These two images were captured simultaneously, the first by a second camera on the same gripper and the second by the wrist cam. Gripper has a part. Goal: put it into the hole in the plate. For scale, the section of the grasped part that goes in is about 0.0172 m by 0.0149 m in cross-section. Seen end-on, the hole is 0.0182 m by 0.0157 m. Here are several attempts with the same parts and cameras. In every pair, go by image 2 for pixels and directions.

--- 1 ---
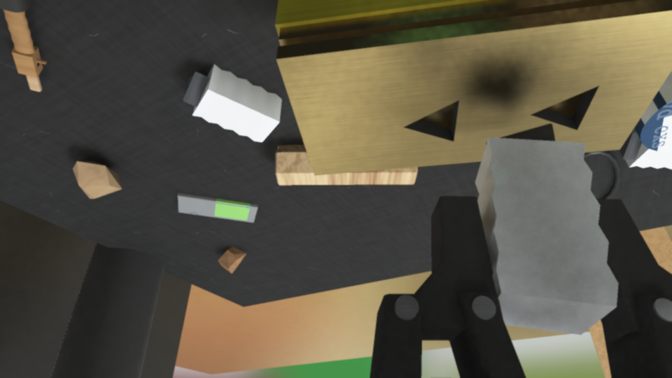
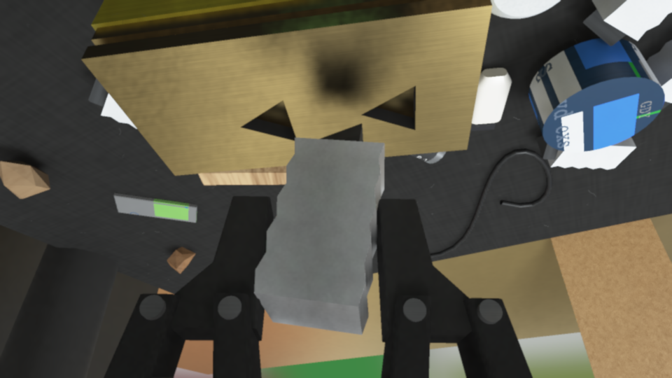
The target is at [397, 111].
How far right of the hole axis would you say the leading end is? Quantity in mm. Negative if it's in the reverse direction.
-15
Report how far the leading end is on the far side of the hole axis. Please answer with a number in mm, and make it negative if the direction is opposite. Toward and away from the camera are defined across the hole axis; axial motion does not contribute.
0
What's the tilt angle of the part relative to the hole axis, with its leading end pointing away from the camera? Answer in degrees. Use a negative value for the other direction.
2.4
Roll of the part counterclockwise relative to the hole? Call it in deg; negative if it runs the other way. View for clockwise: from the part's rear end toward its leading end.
-3.1
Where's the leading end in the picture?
[346, 143]

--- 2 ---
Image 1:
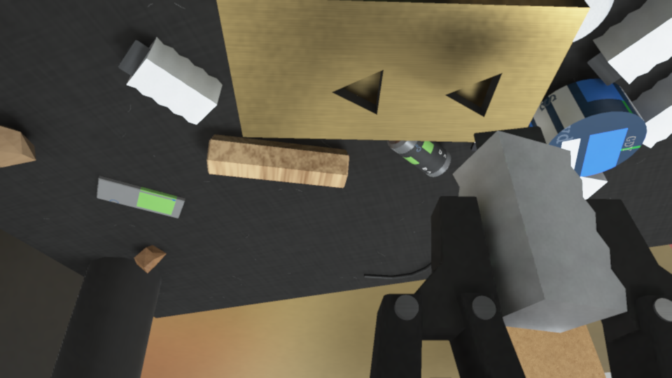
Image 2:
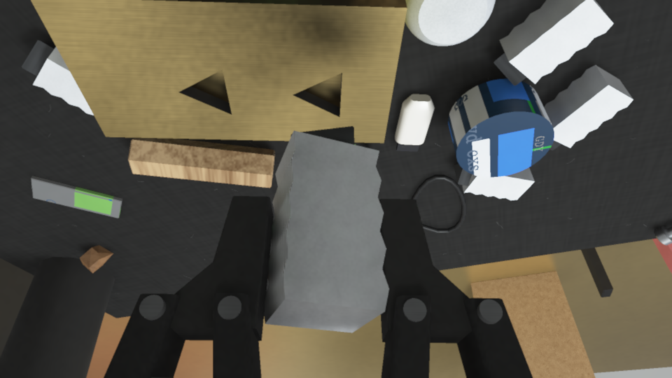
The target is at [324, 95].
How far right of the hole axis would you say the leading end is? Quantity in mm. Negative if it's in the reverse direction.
1
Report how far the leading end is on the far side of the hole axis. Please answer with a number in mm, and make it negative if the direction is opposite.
-5
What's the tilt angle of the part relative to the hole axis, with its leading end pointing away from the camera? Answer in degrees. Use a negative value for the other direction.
-5.3
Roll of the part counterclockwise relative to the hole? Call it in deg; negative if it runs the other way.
-18.2
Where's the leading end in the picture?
[325, 140]
